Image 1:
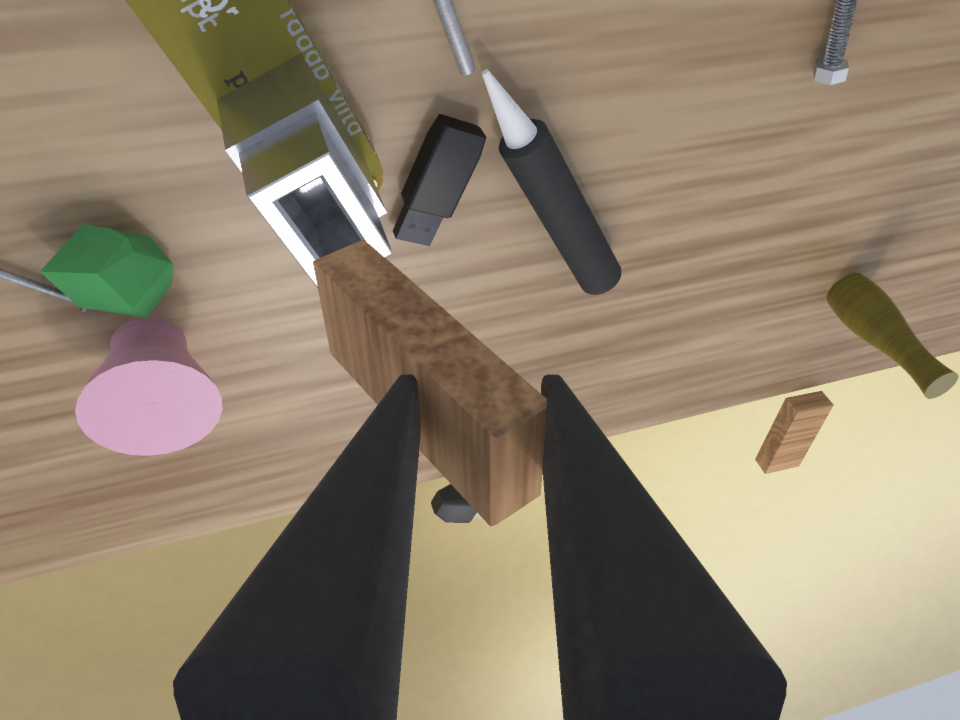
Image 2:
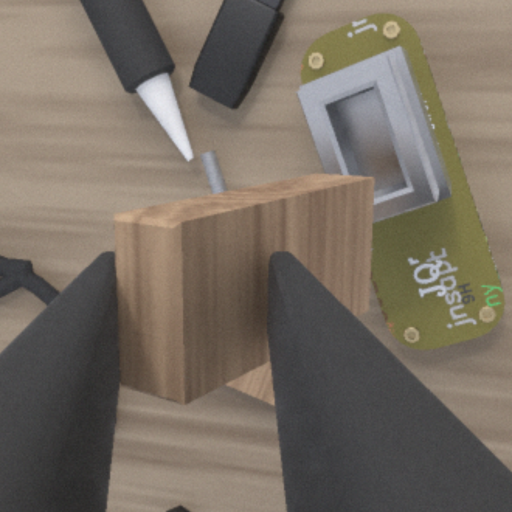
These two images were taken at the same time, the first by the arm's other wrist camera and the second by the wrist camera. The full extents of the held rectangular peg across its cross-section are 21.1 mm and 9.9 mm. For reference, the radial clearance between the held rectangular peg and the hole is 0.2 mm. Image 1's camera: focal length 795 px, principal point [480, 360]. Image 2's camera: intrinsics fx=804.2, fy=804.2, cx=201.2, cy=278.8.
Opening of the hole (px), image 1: [324, 227]
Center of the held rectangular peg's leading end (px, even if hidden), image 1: [344, 296]
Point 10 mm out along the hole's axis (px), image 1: [332, 253]
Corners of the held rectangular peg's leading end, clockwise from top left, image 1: [314, 261], [359, 241], [371, 328], [331, 348]
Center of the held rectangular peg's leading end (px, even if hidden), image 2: [345, 240]
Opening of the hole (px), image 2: [365, 146]
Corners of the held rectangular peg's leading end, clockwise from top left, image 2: [322, 177], [372, 180], [367, 304], [319, 296]
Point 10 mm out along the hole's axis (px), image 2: [360, 149]
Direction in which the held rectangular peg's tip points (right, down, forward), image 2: [0.60, -0.20, 0.77]
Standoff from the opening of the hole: 39.6 mm
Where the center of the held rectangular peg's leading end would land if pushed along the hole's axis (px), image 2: [369, 207]
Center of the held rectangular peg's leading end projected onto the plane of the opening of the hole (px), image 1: [309, 180]

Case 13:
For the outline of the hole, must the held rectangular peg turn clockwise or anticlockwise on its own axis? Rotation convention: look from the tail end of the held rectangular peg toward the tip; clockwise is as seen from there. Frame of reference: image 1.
Anticlockwise

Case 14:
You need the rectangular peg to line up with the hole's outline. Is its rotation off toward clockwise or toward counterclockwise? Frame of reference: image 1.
It's off toward clockwise.

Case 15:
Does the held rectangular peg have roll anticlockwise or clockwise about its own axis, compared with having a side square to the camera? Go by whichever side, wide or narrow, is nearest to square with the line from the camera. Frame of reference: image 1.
Clockwise

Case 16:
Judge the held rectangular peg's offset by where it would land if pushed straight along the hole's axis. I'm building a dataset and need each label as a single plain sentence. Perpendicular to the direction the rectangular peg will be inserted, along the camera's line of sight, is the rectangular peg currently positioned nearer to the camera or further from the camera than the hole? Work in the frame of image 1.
It is positioned nearer to the camera.

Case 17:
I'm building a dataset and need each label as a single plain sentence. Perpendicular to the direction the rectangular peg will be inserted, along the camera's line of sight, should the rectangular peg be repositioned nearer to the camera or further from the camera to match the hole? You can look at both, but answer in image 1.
It should be repositioned further from the camera.

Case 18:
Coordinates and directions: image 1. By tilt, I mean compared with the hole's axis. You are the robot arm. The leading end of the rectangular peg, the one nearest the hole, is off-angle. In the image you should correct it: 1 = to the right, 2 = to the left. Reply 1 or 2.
1

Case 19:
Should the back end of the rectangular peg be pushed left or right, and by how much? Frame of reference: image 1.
Left, 20°

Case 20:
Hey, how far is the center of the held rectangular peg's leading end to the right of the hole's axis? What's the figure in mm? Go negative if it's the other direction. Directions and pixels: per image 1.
-0.1
